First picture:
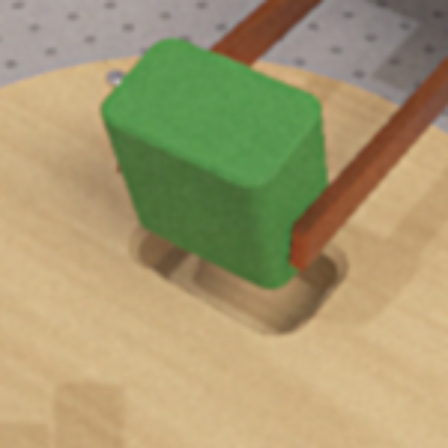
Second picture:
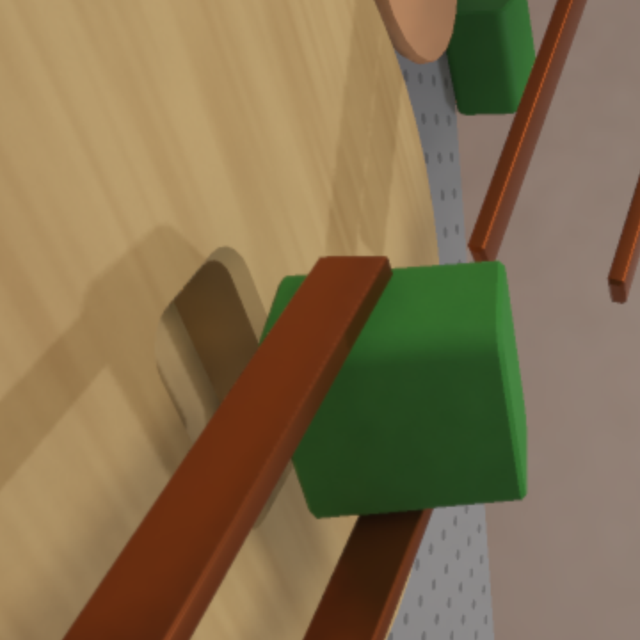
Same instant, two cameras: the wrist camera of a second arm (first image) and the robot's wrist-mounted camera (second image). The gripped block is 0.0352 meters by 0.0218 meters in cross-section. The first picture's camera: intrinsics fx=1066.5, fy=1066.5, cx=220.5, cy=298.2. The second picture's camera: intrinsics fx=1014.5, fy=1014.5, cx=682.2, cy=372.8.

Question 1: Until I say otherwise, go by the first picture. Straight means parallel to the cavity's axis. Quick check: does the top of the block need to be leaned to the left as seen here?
No.
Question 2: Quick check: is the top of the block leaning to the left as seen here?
Yes.
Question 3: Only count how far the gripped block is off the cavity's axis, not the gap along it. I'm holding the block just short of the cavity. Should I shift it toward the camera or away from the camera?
I should shift it toward the camera.
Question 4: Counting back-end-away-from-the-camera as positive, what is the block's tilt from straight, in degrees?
-8 degrees
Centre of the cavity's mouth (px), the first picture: (237, 254)
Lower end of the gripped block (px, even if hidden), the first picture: (233, 219)
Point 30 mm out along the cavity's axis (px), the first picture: (243, 143)
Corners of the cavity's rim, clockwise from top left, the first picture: (126, 248), (197, 180), (349, 259), (283, 337)
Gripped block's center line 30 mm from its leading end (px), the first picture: (210, 117)
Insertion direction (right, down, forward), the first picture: [-0.02, 0.63, 0.78]
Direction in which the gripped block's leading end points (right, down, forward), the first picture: [0.14, 0.51, 0.85]
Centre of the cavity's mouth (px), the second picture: (239, 391)
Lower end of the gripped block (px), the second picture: (298, 400)
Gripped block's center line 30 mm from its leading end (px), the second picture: (495, 384)
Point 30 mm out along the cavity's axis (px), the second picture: (428, 391)
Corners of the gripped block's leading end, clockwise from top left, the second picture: (282, 272), (332, 437), (313, 523), (255, 352)
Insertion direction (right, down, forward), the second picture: [-0.99, 0.00, 0.11]
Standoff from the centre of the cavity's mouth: 9 mm
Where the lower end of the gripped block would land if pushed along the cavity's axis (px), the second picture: (242, 400)
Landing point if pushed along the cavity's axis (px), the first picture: (232, 250)
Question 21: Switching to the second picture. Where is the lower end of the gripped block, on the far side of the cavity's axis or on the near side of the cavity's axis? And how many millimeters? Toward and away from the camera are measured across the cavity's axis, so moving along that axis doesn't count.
Far side, 1 mm
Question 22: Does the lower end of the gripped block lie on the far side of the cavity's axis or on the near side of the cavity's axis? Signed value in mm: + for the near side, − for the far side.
-1
